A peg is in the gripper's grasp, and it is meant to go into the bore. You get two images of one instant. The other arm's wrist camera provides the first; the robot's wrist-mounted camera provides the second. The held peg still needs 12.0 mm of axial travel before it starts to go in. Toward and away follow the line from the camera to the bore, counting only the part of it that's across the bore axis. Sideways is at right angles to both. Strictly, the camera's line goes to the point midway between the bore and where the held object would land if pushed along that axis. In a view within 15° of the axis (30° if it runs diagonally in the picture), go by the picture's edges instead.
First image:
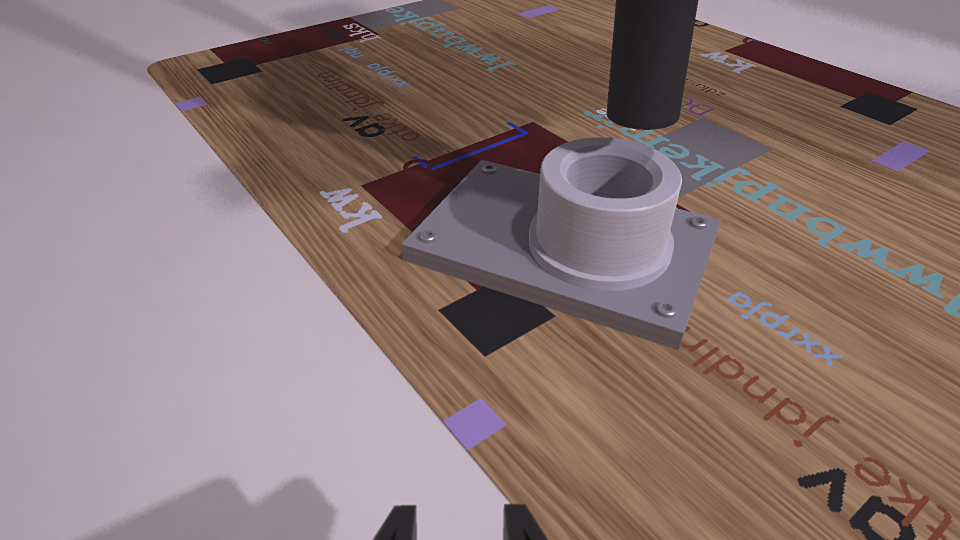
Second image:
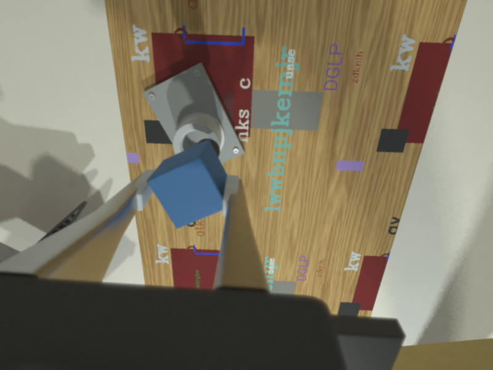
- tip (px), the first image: [642, 114]
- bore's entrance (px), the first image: [610, 170]
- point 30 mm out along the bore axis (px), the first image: [628, 54]
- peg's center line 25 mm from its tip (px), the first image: [655, 10]
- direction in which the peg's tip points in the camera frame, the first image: [0.05, 0.79, 0.61]
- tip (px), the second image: [207, 150]
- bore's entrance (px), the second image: [196, 145]
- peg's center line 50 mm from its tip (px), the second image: [196, 175]
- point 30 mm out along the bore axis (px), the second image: [189, 160]
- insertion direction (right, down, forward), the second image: [0.02, -0.44, 0.90]
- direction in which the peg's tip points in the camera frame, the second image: [0.03, -0.39, 0.92]
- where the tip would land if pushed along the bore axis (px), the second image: [209, 145]
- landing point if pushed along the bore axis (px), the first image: [634, 156]

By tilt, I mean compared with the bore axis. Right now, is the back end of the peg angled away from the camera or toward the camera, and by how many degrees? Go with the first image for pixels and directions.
Away from the camera, 2 degrees

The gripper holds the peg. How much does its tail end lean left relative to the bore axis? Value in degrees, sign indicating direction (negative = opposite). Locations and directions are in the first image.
3

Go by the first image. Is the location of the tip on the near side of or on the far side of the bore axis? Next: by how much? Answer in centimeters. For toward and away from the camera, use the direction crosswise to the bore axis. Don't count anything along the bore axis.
far side, 0.9 cm

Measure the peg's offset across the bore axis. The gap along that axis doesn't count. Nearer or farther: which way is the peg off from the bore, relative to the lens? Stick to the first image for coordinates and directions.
Farther

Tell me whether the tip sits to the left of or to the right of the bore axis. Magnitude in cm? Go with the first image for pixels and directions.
right, 0.6 cm

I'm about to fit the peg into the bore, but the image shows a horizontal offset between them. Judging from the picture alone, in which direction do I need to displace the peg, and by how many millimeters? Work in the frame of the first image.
Left, 6 mm.
